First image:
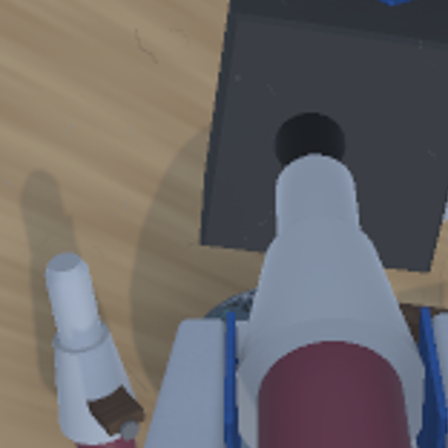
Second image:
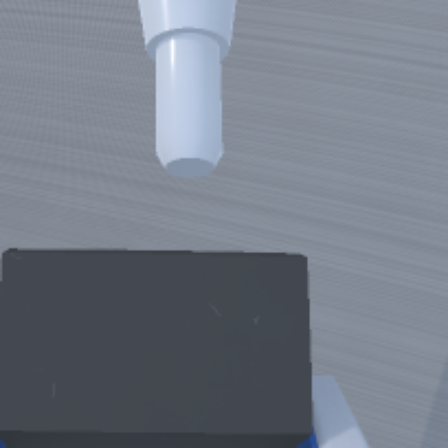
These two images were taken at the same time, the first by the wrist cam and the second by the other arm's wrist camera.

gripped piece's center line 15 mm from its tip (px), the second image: [188, 76]
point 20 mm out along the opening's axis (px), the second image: [153, 164]
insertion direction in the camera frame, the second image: [-0.01, 0.98, -0.21]
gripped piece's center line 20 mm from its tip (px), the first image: [321, 268]
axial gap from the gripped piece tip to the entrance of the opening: 20.0 mm
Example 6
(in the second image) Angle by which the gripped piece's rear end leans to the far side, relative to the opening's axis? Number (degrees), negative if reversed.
0
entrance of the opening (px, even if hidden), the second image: [152, 298]
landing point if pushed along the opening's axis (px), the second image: [190, 301]
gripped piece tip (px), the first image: [314, 180]
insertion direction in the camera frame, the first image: [-0.03, -0.60, 0.80]
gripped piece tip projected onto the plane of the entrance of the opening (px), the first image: [309, 109]
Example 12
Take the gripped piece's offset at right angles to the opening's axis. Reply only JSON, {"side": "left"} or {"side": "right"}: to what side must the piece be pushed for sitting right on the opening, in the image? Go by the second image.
{"side": "left"}
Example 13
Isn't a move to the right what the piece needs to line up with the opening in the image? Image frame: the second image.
No
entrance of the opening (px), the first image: [310, 145]
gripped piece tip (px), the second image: [189, 167]
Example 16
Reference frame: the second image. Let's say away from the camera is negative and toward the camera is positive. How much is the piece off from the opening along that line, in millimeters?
-1.2 mm
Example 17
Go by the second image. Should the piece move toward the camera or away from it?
toward
